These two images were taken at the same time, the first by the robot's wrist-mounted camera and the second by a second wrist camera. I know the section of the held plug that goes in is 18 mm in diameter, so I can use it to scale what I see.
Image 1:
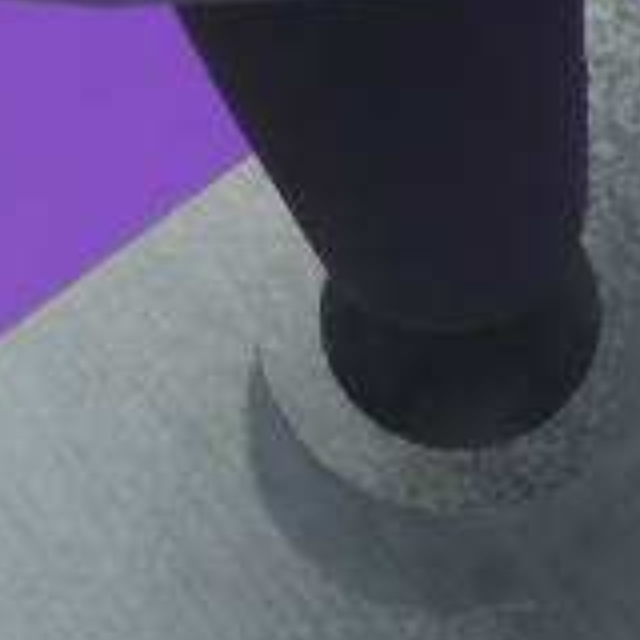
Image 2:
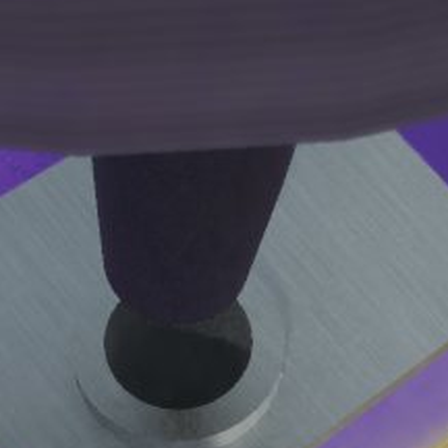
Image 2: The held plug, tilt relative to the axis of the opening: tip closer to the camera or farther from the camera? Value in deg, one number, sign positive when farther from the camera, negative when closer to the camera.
3

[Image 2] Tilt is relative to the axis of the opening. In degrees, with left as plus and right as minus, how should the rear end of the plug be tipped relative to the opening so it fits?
+4°

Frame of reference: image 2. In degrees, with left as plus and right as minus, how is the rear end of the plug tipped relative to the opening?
-4°

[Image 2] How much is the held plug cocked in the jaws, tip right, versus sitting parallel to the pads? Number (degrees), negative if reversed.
-6

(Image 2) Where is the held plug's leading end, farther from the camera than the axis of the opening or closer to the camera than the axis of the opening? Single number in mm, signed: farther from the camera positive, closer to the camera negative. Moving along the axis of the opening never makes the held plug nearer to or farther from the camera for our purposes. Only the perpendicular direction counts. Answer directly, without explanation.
0.0

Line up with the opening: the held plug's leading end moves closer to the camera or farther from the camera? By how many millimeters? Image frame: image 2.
0.0 mm

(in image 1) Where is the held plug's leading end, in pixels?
(446, 198)

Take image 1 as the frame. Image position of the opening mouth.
(460, 312)

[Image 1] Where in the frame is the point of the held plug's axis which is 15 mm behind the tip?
(415, 88)

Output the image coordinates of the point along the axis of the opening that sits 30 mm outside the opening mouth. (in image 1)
(444, 150)

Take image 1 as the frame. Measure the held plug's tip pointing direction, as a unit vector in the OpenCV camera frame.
[0.09, 0.34, 0.93]

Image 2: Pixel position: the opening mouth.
(178, 340)

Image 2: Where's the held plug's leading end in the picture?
(176, 257)

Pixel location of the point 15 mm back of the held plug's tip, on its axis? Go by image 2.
(185, 191)

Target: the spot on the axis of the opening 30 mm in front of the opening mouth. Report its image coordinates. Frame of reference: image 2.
(174, 222)

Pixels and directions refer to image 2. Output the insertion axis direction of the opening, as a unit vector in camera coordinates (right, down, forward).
[-0.06, 0.44, 0.89]

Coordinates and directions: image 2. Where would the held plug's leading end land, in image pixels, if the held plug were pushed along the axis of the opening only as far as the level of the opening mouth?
(179, 340)

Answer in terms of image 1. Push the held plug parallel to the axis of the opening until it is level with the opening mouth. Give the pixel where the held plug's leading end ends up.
(458, 312)
